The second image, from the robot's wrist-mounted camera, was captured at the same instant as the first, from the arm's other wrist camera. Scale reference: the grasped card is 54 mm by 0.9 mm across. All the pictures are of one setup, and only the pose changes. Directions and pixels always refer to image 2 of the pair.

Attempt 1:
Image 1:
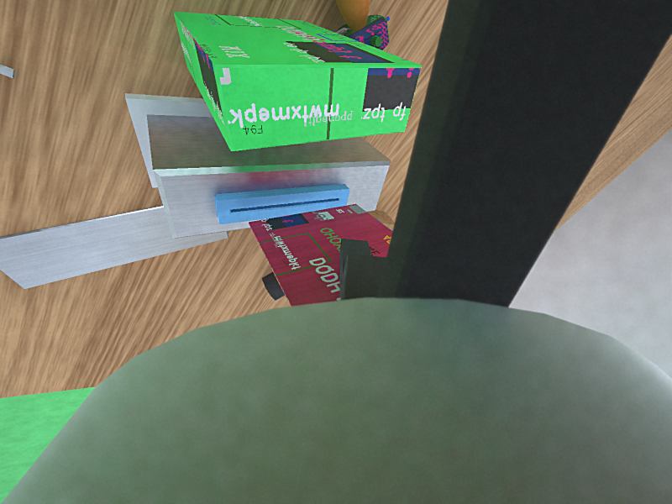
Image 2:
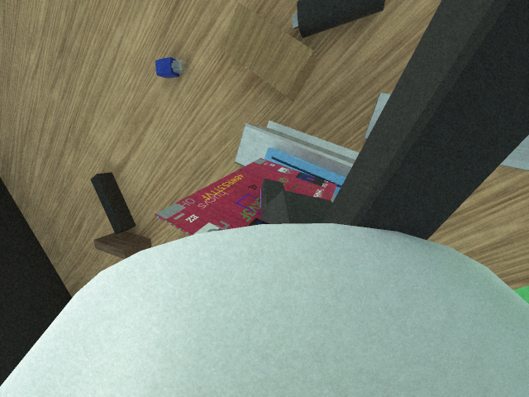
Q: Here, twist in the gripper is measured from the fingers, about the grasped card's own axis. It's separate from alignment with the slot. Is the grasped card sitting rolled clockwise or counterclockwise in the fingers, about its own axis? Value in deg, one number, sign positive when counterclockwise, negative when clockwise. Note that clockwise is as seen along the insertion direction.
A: +4

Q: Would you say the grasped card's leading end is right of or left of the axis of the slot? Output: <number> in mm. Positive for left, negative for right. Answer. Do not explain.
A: +5

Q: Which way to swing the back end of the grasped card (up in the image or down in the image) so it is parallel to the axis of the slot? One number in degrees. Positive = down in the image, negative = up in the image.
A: -11

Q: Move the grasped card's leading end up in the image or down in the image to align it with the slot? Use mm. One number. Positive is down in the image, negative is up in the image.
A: +2

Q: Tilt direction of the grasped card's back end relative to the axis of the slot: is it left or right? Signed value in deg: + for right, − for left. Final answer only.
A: -2

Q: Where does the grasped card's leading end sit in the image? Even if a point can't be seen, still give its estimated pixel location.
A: (296, 171)

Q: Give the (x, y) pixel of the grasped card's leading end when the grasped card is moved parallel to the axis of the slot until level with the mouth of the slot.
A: (299, 169)

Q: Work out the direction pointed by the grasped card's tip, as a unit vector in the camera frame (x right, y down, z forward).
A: [0.45, -0.39, 0.81]

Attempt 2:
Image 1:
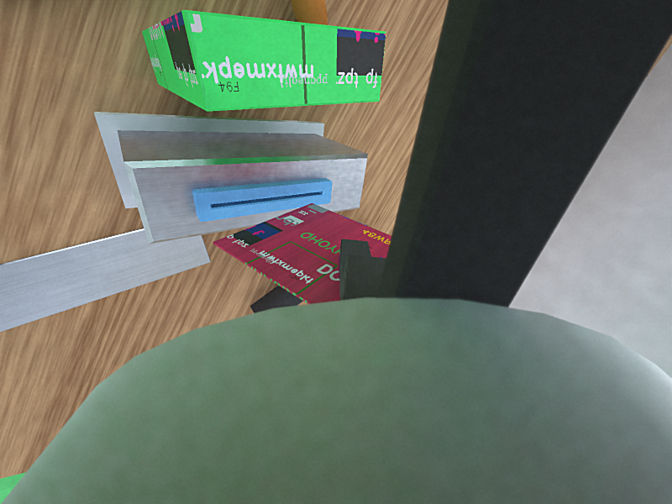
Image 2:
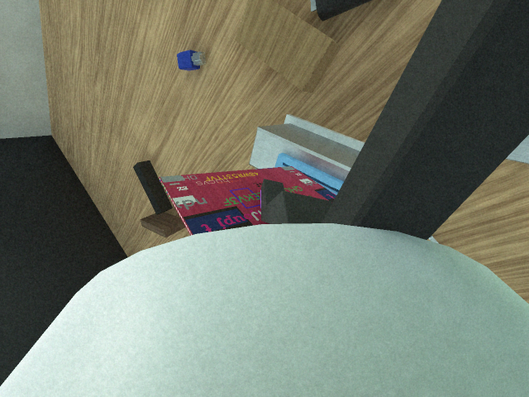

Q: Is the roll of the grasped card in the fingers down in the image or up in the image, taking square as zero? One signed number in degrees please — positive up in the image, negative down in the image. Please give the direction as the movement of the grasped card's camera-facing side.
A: +2

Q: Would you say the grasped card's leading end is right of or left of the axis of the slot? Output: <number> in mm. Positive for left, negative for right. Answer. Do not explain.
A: -8

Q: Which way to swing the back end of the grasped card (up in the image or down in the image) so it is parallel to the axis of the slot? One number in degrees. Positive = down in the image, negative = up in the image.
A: +6

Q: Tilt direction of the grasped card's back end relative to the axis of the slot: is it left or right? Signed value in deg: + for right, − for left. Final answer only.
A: -18

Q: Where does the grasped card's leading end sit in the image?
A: (321, 185)

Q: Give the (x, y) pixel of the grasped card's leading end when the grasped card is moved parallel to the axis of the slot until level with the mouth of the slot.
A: (327, 180)

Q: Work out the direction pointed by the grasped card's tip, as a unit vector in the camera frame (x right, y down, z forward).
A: [0.78, -0.14, 0.61]
